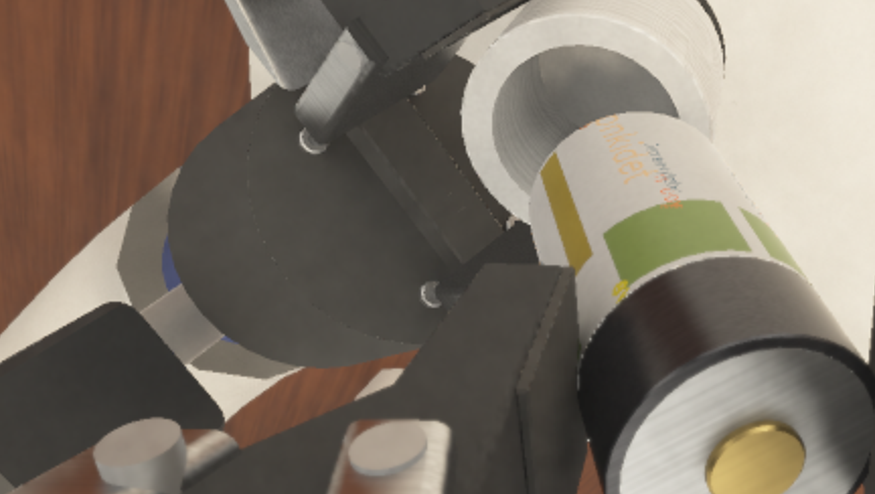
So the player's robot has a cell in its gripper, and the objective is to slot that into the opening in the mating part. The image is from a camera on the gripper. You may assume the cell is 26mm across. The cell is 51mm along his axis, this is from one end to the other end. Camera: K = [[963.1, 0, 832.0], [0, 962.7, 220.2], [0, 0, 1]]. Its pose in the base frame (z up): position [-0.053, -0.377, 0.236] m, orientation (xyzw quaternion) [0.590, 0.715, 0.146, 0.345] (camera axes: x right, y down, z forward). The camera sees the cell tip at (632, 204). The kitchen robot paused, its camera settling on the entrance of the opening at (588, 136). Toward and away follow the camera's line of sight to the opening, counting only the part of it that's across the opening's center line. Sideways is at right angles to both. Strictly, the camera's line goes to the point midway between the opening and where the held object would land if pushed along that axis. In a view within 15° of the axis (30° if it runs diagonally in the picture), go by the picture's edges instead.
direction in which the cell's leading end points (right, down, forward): [-0.38, -0.46, 0.80]
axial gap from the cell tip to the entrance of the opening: 15 mm
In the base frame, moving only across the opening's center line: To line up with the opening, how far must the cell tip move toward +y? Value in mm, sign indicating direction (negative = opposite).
-8
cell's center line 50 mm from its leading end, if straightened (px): (552, 472)
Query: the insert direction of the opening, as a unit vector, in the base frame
[0.25, -0.34, -0.91]
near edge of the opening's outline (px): (618, 52)
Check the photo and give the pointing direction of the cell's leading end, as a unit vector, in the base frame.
[0.21, -0.64, -0.74]
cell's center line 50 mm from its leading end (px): (753, 459)
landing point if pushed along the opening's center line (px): (646, 157)
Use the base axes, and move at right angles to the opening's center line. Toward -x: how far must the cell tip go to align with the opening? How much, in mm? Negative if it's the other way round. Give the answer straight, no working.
3
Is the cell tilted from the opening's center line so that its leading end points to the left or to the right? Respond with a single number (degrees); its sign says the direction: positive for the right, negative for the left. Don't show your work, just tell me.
-19
